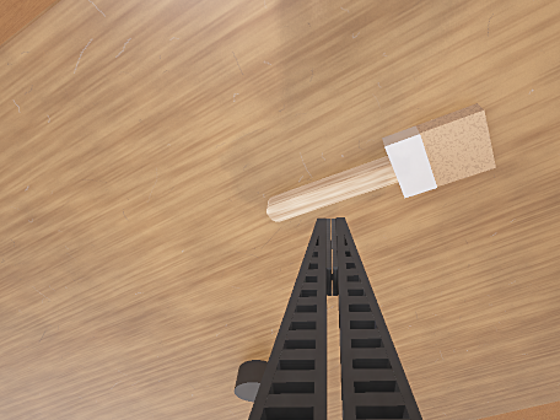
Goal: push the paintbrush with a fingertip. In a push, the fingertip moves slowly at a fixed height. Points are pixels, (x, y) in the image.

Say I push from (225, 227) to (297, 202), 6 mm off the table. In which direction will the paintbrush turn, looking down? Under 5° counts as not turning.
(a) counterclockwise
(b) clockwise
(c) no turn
c
